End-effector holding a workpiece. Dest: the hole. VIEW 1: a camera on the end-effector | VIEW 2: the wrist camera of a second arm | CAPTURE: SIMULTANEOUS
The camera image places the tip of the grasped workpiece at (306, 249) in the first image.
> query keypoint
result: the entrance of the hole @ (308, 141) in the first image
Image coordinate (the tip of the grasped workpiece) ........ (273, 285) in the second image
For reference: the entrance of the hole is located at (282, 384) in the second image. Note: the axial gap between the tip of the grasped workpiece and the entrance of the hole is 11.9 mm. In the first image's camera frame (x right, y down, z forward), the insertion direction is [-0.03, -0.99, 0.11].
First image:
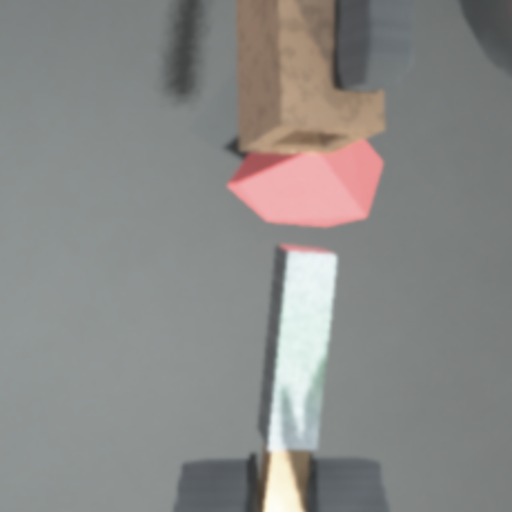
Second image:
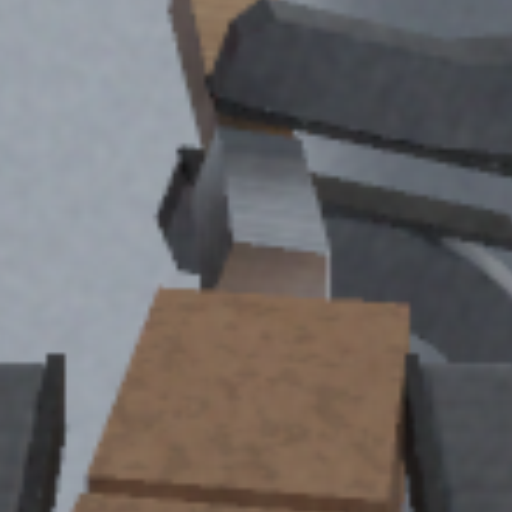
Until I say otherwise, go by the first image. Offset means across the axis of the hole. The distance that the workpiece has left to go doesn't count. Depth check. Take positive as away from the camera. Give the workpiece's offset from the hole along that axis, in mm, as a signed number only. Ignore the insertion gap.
+1.9
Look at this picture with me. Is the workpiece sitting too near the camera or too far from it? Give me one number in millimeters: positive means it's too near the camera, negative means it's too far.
-1.9 mm
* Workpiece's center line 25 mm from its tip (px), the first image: (283, 470)
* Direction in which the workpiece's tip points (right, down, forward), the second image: [0.05, 0.20, -0.98]
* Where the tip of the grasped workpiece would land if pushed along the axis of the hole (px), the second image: (248, 380)
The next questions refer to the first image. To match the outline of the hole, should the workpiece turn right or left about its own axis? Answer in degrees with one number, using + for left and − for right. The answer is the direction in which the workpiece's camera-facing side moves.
-10
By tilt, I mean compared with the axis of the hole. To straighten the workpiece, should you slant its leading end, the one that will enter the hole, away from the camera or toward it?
away
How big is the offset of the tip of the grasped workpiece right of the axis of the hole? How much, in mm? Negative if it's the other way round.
-0.6
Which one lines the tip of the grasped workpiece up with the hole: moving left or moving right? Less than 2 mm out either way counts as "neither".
neither
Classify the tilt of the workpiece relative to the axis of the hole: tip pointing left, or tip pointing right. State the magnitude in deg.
Right, 8°
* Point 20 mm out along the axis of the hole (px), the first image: (314, 323)
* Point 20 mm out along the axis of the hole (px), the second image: (317, 232)
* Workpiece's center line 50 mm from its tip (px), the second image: (234, 54)
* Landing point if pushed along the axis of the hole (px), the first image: (302, 144)
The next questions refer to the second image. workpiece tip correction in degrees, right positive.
-10
